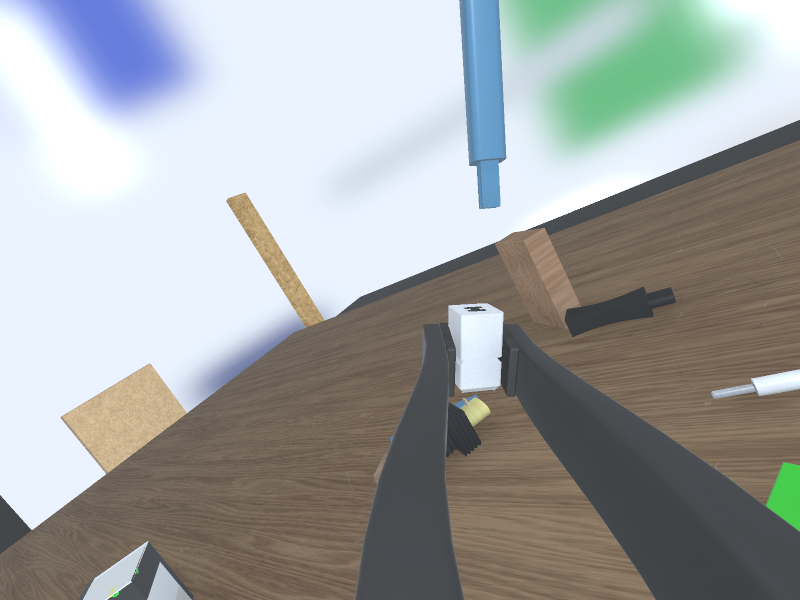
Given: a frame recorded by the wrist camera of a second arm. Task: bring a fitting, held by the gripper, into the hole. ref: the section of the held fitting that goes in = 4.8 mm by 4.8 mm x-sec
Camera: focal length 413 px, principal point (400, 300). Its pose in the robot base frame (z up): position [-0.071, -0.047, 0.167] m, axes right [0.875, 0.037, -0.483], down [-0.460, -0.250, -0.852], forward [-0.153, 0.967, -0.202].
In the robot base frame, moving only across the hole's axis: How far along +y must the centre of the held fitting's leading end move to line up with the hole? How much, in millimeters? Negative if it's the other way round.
+1.9
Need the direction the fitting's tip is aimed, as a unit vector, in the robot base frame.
[-0.40, -0.11, -0.91]
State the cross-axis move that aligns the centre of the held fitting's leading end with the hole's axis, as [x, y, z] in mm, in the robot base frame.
[-2.7, 1.9, 1.4]
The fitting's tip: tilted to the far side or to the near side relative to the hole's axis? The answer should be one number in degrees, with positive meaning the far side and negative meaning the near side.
-3
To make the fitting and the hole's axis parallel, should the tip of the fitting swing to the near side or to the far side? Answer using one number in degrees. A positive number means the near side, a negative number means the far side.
-3
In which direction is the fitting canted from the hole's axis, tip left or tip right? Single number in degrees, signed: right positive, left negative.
+5
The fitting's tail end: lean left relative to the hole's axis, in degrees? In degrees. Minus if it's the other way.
+5
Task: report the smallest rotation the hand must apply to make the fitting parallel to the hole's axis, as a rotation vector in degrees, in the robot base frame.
[4, 4, -2]
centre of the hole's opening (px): (475, 309)
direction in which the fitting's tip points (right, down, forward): [0.09, 0.99, 0.14]
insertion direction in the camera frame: [0.01, 0.98, 0.21]
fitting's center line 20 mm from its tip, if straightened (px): (492, 130)
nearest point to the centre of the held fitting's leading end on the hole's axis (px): (477, 208)
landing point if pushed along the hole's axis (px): (486, 310)
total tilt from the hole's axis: 6°
